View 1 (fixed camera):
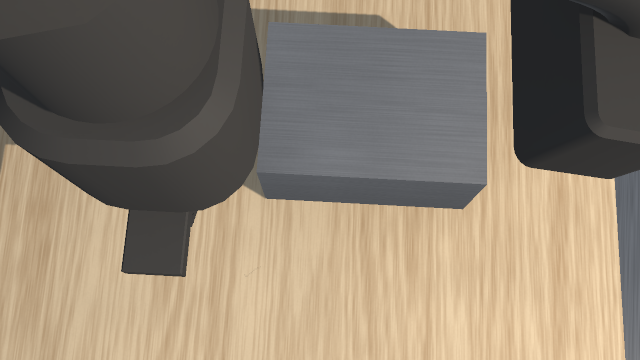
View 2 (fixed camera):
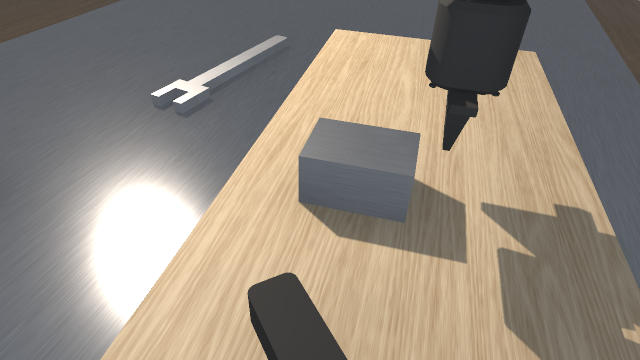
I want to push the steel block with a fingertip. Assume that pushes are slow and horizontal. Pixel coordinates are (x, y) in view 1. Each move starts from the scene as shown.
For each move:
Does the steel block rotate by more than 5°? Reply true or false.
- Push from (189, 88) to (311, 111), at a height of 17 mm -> false
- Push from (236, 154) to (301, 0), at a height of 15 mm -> true
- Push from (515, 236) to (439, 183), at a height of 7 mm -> false
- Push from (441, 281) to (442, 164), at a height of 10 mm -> true
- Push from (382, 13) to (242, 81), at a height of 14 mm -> true
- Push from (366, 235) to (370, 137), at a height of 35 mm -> false
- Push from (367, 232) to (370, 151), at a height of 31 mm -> false
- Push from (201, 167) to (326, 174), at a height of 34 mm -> true
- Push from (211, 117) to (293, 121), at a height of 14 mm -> false
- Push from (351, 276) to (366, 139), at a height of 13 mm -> false
